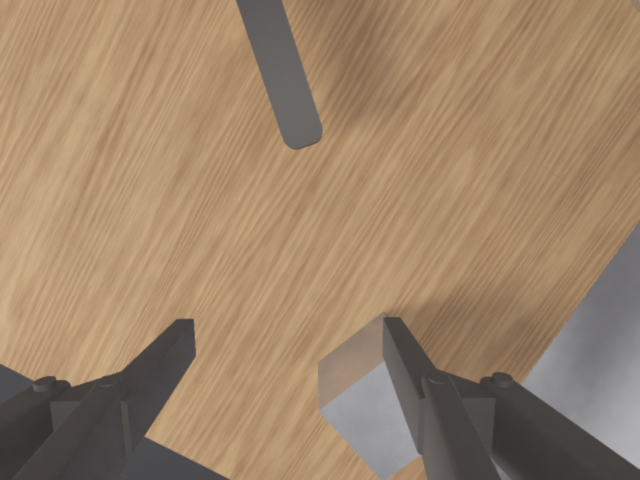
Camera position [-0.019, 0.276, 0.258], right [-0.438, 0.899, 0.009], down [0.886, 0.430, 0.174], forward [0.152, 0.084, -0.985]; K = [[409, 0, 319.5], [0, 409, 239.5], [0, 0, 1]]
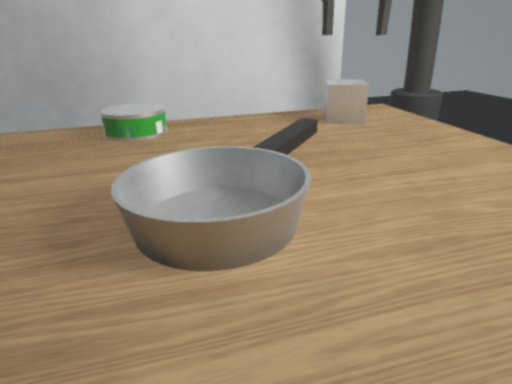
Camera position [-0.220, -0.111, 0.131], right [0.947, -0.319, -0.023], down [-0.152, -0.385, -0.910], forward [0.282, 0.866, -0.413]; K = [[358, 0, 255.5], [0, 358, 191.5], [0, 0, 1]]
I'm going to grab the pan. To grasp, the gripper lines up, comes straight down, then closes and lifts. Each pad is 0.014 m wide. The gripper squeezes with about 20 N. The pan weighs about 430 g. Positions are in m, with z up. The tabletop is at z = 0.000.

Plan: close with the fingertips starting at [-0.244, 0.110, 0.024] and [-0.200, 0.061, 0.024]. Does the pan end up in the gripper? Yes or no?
No
